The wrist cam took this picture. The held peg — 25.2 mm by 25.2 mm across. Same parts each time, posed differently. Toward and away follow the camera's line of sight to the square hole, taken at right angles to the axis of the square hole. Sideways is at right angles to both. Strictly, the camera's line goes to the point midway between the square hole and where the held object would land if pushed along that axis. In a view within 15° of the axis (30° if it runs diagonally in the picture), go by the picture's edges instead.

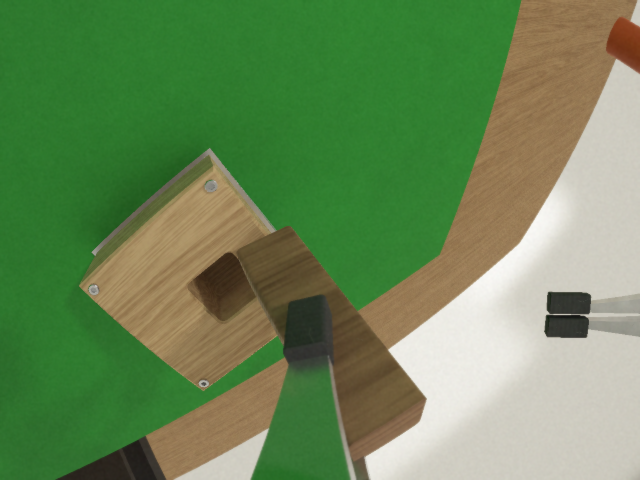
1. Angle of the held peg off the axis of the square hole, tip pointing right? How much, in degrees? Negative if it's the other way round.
-5.4

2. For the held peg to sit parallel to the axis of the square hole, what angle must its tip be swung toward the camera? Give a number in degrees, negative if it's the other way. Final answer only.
-18.1

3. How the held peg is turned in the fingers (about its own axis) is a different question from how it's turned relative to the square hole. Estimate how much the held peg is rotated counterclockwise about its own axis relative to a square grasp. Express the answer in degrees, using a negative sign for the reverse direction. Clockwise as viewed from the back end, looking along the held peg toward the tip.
0.7

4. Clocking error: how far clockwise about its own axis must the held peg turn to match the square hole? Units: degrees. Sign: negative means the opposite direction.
-16.7
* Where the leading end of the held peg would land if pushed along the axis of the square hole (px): (268, 253)

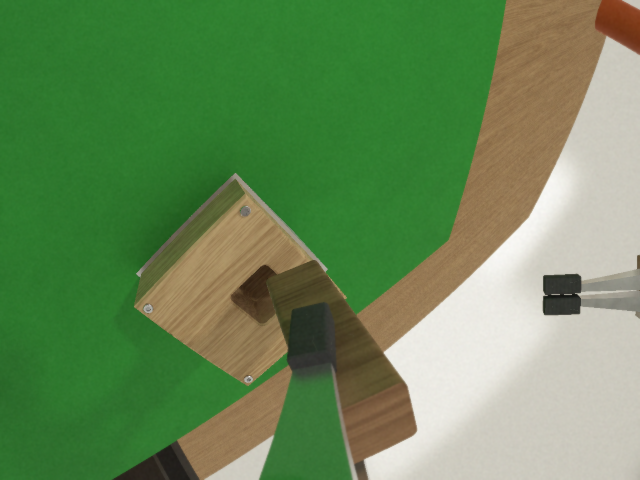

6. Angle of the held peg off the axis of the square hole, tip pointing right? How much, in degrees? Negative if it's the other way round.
3.1

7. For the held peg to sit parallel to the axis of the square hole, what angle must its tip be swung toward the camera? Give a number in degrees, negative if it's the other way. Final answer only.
3.6

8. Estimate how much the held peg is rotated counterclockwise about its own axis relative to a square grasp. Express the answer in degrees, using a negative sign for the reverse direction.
0.1

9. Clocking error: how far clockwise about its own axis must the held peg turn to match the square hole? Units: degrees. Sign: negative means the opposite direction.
-22.0
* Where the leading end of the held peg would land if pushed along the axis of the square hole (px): (288, 273)
